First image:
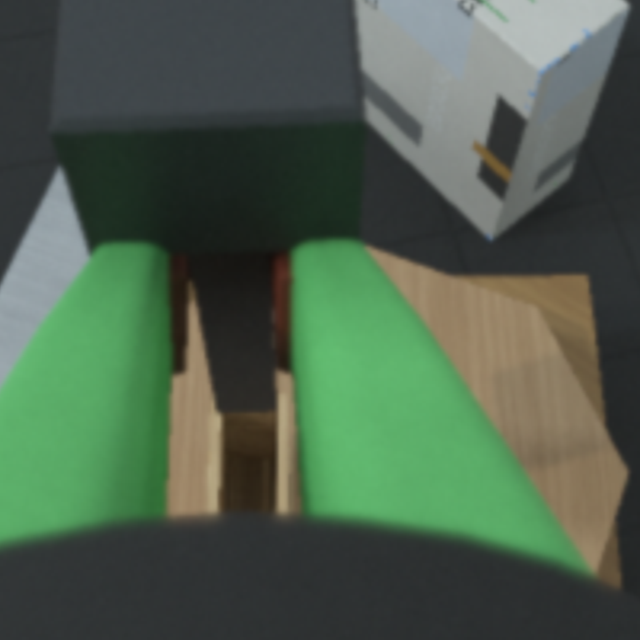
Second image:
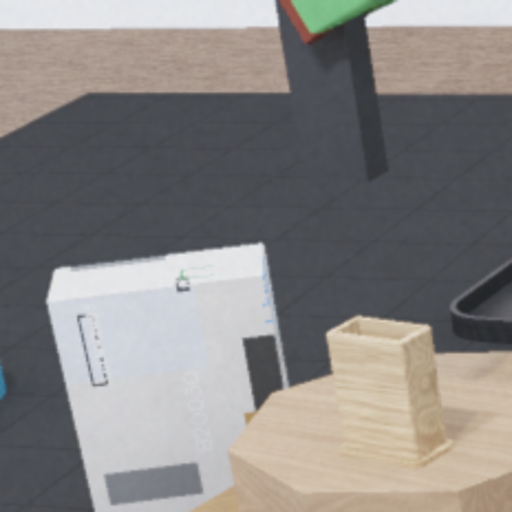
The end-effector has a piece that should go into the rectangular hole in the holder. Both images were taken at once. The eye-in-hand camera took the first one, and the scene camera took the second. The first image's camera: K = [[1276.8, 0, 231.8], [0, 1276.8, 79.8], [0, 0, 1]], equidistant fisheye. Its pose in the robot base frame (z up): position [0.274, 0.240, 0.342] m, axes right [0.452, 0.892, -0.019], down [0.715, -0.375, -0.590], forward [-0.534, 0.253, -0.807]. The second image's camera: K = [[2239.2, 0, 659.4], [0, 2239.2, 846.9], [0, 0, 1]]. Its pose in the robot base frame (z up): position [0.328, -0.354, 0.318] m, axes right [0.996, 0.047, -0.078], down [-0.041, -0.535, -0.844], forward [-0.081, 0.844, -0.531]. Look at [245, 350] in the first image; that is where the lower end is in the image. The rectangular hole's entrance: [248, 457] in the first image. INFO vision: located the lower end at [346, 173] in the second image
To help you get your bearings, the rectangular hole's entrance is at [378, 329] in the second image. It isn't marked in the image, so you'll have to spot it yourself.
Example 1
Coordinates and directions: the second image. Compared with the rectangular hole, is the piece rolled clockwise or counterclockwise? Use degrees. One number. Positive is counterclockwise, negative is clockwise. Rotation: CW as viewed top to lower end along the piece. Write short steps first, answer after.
Across its lower end, its midline runs from [314, 170] to [378, 176]
Matched to the rectangular hole, that would run from [315, 169] to [377, 177]
So it's rolled about 2° counterclockwise
So: +2

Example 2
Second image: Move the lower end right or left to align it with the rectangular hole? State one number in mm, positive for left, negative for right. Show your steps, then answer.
Lower end at [346, 173], rectangular hole at [378, 329]
Gap along the axis ≈ 45.3 mm
Pushed straight in, it lands at [369, 328]
Its miss has a component of 8.5 px left
Scale that way ≈ 3.43 px/mm
Offset = 8.5 / 3.43 = 2.5 mm
So: -2.5
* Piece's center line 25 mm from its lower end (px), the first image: [238, 283]
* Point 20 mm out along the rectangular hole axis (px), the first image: [248, 421]
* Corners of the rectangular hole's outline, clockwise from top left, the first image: [220, 401], [278, 402], [278, 515], [217, 514]
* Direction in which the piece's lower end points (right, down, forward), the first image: [0.05, 0.58, 0.82]
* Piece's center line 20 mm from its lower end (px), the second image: [334, 101]
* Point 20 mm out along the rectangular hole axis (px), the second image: [368, 262]
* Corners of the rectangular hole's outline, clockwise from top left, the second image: [334, 331], [358, 318], [422, 327], [399, 340]
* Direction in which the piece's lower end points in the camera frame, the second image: [0.08, 0.82, 0.56]
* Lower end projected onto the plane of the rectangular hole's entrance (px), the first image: [248, 443]
